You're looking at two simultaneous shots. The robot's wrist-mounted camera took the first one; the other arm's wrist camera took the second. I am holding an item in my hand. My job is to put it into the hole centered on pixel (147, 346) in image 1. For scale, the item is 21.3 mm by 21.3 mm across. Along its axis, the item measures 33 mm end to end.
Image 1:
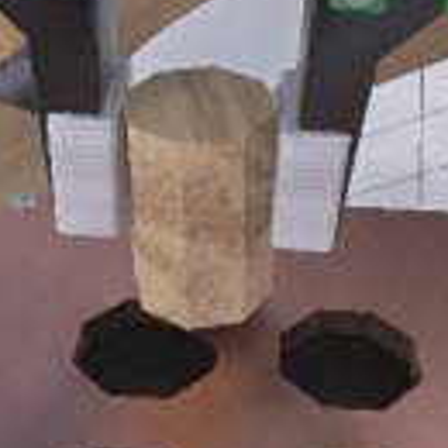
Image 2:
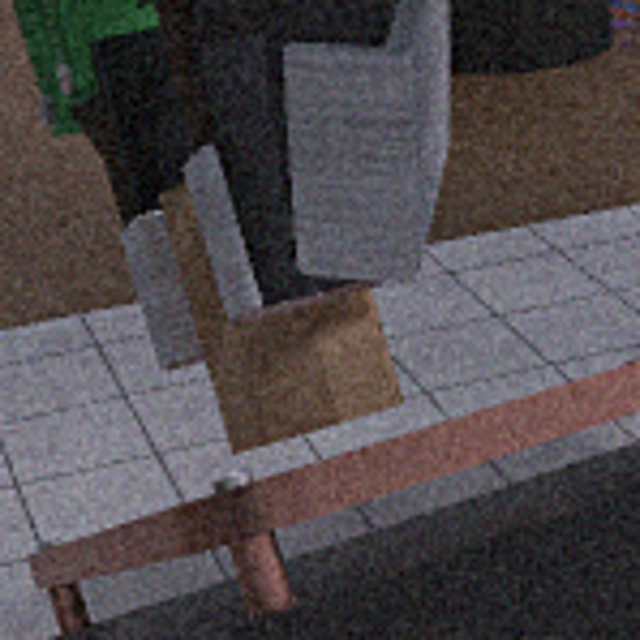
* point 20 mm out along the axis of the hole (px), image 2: (387, 270)
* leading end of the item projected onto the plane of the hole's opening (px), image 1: (202, 300)
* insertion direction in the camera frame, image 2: [0.30, 0.95, -0.01]
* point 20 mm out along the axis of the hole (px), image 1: (144, 245)
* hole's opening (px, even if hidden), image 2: (435, 425)
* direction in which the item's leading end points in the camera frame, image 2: [0.28, 0.96, 0.02]
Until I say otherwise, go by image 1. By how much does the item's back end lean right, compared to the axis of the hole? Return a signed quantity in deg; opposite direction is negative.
-2
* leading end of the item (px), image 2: (319, 428)
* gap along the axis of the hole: 4 mm
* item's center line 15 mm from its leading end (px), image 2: (285, 312)
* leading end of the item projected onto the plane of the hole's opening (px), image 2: (329, 459)
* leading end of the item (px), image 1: (203, 282)
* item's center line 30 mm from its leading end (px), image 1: (199, 121)
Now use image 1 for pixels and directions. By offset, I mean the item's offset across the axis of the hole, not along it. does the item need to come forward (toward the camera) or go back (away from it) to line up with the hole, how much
forward, 11 mm
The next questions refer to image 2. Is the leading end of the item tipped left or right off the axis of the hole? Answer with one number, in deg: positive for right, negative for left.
-1
